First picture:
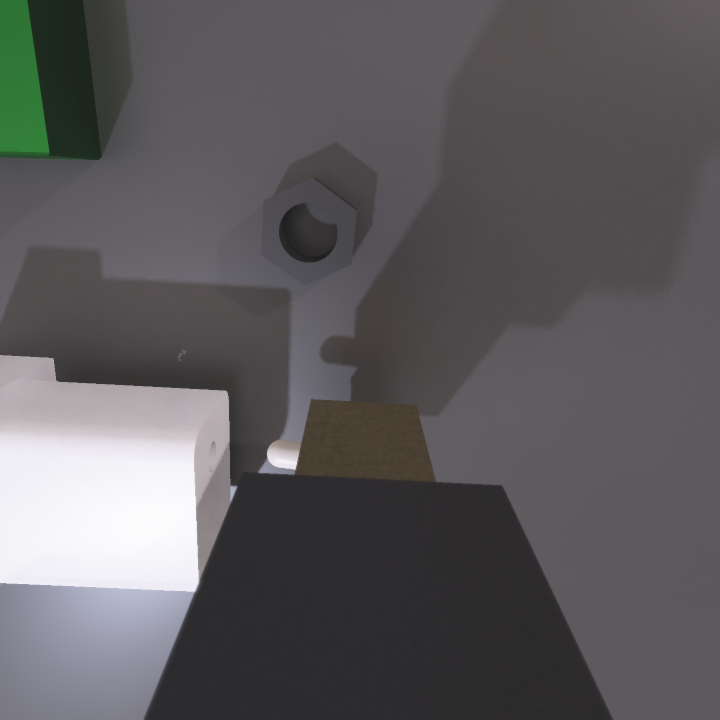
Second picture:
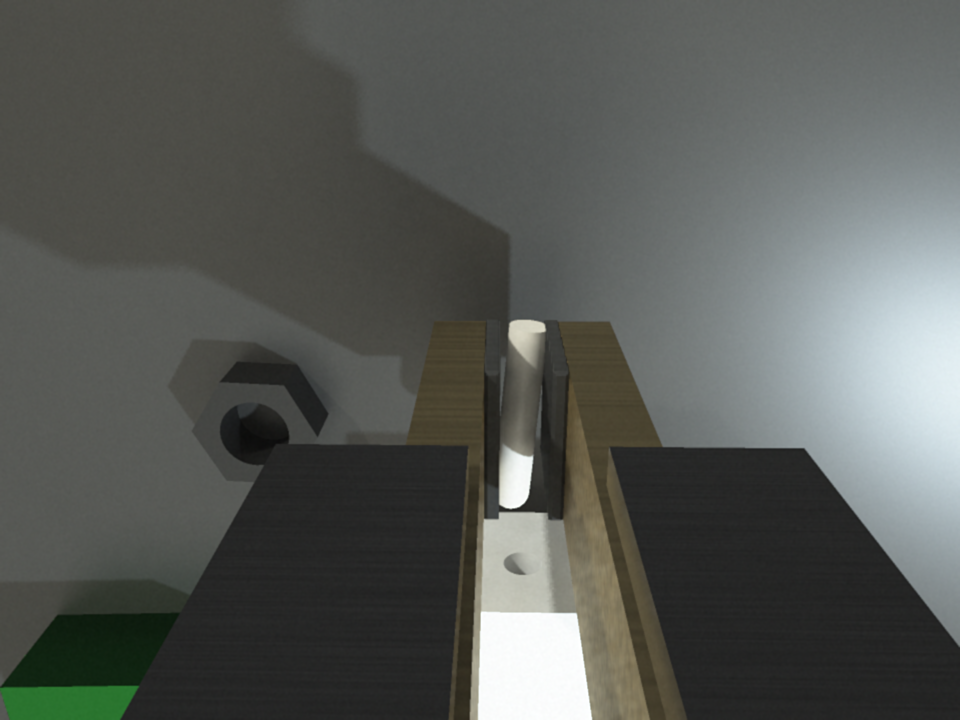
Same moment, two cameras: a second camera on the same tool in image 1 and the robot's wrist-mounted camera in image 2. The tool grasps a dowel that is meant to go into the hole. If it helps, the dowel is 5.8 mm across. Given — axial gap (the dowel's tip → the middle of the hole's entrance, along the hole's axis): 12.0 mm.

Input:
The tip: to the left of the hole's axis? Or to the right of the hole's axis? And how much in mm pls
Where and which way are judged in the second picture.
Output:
Left, 2.4 mm
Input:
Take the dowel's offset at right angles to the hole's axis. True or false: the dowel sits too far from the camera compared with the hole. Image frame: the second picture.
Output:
False
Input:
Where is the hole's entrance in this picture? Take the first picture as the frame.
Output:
(212, 456)
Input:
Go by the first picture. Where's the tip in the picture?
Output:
(267, 451)
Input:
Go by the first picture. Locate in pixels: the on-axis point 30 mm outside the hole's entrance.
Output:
(351, 463)
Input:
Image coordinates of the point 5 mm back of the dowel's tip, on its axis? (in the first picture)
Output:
(291, 454)
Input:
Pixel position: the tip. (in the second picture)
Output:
(509, 505)
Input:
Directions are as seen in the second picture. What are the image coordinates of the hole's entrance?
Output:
(522, 563)
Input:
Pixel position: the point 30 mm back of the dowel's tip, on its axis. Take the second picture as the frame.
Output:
(528, 331)
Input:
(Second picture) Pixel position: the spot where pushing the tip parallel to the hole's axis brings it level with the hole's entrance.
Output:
(508, 567)
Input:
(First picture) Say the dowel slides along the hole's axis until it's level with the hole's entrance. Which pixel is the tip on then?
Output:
(210, 448)
